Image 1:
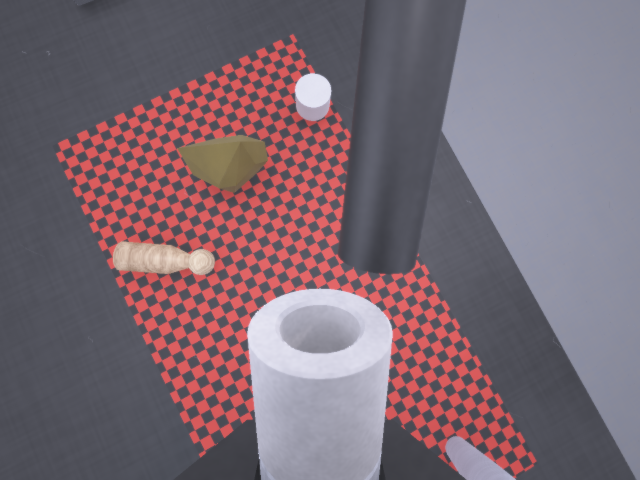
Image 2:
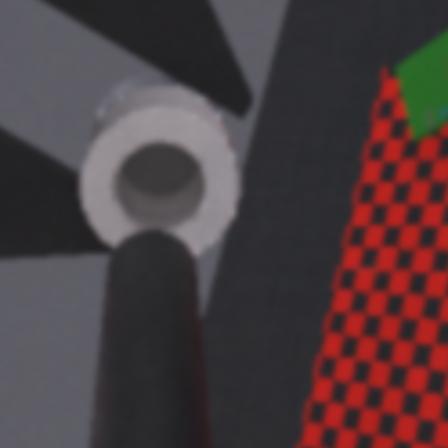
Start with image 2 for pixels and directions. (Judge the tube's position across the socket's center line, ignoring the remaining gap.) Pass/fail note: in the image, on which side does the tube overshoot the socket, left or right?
Left
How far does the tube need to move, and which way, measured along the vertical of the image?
8.7 mm toward the top
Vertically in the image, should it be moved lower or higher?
Higher
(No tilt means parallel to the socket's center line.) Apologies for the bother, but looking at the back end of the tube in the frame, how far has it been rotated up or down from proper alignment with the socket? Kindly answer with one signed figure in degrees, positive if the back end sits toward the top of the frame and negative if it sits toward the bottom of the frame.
-5°
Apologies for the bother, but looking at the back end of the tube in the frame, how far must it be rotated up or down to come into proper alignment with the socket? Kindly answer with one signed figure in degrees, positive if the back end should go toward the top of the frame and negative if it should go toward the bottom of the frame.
+5°
